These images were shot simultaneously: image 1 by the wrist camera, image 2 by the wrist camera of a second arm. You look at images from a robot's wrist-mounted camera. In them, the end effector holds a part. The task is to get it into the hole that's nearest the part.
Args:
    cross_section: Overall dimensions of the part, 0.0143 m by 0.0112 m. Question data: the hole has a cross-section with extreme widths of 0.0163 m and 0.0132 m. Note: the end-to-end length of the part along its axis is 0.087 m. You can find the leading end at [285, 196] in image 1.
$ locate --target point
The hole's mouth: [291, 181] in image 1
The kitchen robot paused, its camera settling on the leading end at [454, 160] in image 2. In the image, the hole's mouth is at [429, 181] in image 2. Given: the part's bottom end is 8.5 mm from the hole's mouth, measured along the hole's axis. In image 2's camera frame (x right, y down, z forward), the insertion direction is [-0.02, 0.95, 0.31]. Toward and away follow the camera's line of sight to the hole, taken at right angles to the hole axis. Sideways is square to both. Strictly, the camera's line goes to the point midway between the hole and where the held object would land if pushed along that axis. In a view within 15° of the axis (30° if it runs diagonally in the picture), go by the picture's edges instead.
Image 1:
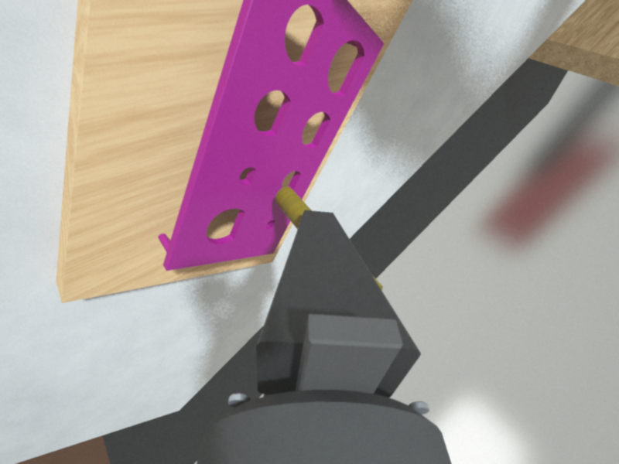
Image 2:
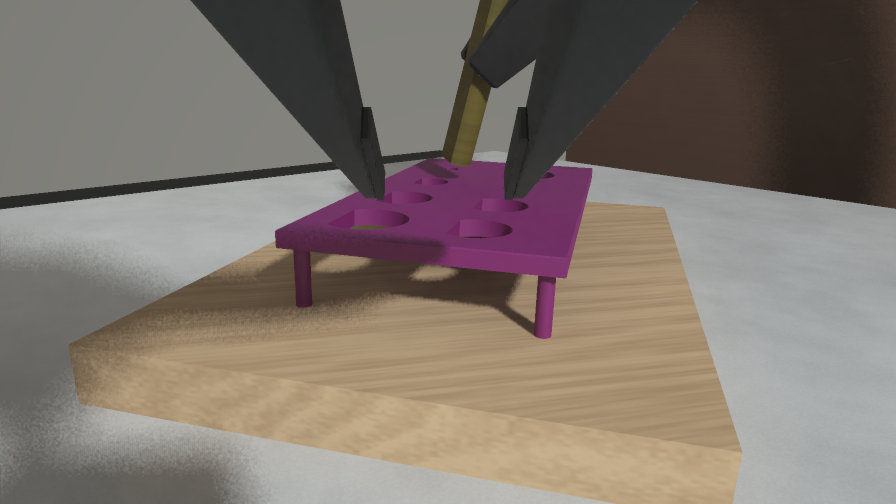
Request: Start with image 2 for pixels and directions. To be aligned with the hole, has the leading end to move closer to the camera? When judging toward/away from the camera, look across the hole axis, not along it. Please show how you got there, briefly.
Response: Image 2: leading end at [454, 160], hole at [429, 181]
Image 1: leading end at [285, 196], hole at [291, 181]
Let g be the gap along the axis, d the offset away from image 2's camera, and s the offset to the right in image 2
s ≈ 10.6 mm
In image 2 it looks 9.0 mm out along the axis: 0.98 g + 0.18 d = 9.0
In image 1 it looks 9.6 mm across the axis (down is positive): 0.79 d + 0.61 s = 9.6
Solving: g = 8.5 mm, d = 4.0 mm
=> Yes
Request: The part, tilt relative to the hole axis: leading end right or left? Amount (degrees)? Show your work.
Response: Leading end at [454, 160]
50 mm back along its center line: [485, 40]
If it were straight, that would be at [458, 36]
The difference has a component of 27.0 px right
At about 2.5 px/mm, that's 27.0 / 2.5 = 10.8 mm
Its tail end leans asin(10.8 / 50) = 12° that way, so its leading end points left
=> 12° left
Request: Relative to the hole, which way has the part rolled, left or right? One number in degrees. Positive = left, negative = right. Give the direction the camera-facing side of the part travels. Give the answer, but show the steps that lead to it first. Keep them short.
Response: Across its leading end, its midline runs from [442, 158] to [466, 162]
Matched to the hole, that would run from [442, 156] to [466, 164]
So it's rolled about 36° right
=> -36
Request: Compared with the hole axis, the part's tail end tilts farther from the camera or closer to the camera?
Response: Closer
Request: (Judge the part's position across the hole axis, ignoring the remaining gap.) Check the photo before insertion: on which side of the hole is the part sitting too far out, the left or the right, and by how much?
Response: The right, 10.6 mm
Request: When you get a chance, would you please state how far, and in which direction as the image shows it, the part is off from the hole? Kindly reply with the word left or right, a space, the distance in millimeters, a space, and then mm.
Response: right 10.6 mm
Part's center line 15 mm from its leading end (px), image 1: [296, 209]
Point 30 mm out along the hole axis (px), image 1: [321, 207]
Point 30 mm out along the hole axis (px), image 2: [430, 108]
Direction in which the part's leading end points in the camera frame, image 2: [-0.24, 0.89, 0.39]
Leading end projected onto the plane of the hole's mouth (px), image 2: [453, 180]
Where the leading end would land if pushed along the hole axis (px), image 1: [277, 189]
